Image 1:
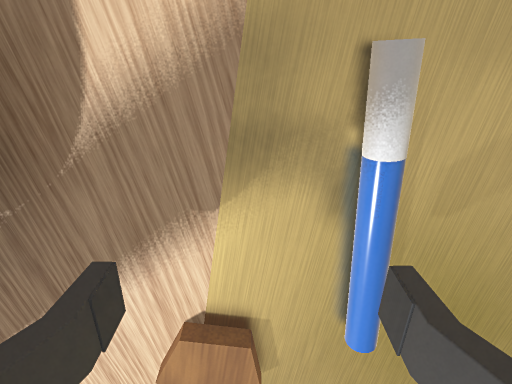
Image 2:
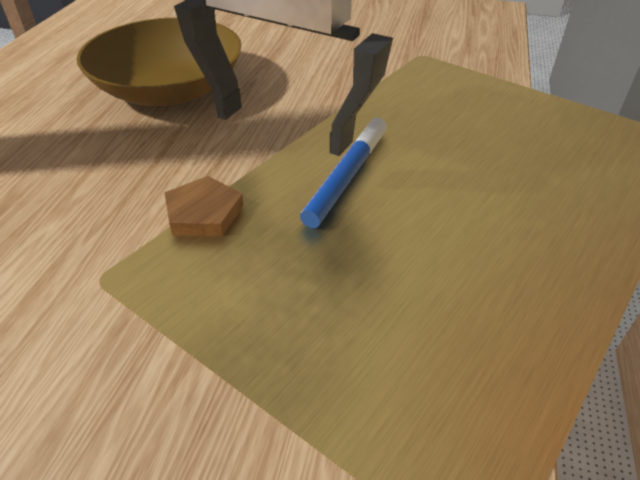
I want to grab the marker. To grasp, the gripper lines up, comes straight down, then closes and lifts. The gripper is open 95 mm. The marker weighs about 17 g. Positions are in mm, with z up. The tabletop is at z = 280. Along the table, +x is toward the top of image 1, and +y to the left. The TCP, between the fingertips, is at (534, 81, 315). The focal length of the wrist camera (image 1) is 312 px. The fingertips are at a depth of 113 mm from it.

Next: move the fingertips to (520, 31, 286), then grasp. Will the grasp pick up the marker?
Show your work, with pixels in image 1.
Open fingertips: (260, 267) and (463, 270)
Their height above the table: 6 mm
Way in: clear.
The fingers overlap it by 10 mm from their tips.
Width at the pads: 15 mm
Once gripped, the pads press on it head-on.
Weight: about 17 g
Center of mass: (375, 221), 27 mm horizontally from the middle of where it's gripped
The pads can hold that.
Answer: Yes.
